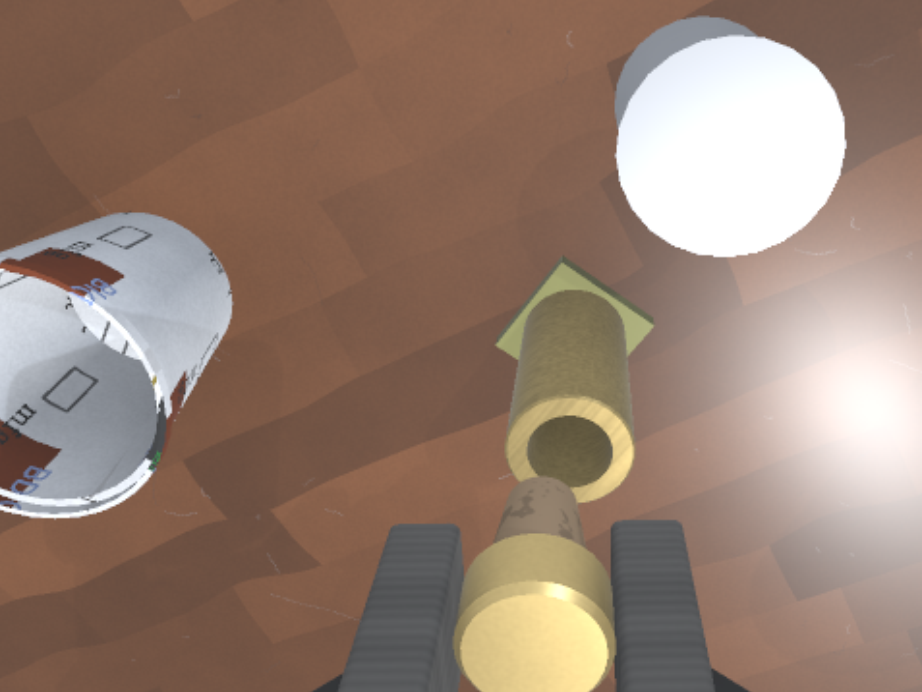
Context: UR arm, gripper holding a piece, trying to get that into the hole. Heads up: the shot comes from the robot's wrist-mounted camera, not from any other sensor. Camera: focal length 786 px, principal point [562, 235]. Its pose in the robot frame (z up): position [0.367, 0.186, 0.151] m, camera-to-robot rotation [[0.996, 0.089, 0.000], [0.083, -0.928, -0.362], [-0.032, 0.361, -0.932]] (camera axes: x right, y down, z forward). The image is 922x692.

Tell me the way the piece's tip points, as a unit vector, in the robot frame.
[-0.02, -0.05, -1.00]

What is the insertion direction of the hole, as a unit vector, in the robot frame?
[0.00, 0.00, -1.00]

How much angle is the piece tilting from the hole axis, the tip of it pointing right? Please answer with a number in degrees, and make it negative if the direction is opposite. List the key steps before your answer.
Tip at [541, 506]
20 mm back along its center line: [536, 607]
If it were straight, that would be at [533, 613]
The difference has a component of 3.1 px right
At about 7.88 px/mm, that's 3.1 / 7.88 = 0.4 mm
Its tail end leans asin(0.4 / 20) = 1° that way, so its tip points left
So: -1

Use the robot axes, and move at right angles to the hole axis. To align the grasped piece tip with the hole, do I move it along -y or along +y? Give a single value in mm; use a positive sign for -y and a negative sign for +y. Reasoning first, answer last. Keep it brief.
Move right ≈ 3.9 mm, along [1.00, 0.03, 0.00]
Move farther from the camera ≈ -1.3 mm, along [0.03, -1.00, 0.00]
y: 3.9 × 0.03 + -1.3 × -1.0 = 1.4 mm
So: -1.4

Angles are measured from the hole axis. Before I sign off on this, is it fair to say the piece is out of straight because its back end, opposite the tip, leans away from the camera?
No

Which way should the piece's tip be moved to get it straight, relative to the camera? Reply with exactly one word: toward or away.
toward

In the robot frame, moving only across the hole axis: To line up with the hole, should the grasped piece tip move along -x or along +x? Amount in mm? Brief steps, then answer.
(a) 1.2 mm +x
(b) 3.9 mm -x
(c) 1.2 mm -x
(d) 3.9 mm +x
Move right ≈ 3.9 mm, along [1.00, 0.03, 0.00]
Move farther from the camera ≈ -1.3 mm, along [0.03, -1.00, 0.00]
x: 3.9 × 1.0 + -1.3 × 0.03 = 3.9 mm
So: d

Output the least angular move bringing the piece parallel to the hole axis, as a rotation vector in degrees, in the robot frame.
[3, -1, 0]

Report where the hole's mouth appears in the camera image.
[569, 452]

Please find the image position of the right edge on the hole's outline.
[612, 455]

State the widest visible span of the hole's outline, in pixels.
86 px

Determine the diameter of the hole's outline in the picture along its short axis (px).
72 px

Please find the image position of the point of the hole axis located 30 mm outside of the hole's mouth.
[564, 596]

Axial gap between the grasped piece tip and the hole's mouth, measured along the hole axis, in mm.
11.9 mm

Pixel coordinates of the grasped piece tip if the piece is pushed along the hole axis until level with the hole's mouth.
[546, 457]
